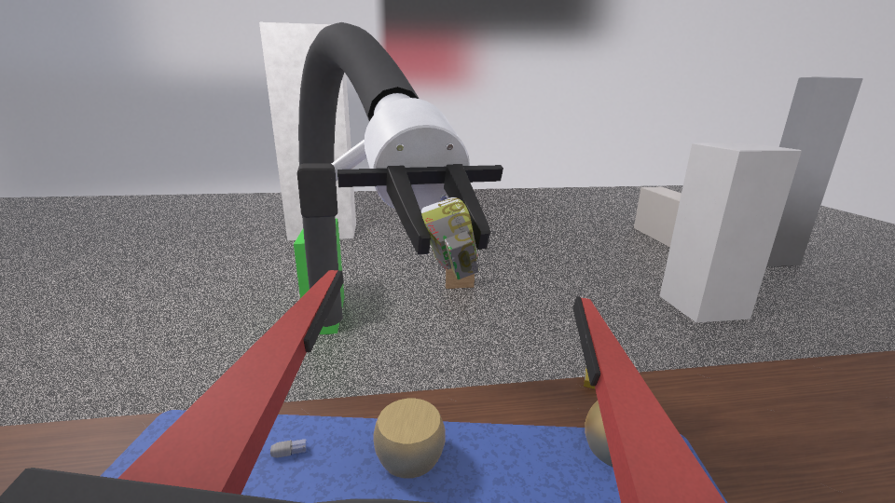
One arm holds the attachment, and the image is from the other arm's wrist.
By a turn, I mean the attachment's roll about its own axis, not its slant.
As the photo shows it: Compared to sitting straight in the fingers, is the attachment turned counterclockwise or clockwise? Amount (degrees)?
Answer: 18° counterclockwise
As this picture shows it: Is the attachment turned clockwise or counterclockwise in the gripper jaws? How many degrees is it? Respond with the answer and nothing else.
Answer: 18° counterclockwise
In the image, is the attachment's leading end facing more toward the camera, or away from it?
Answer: toward
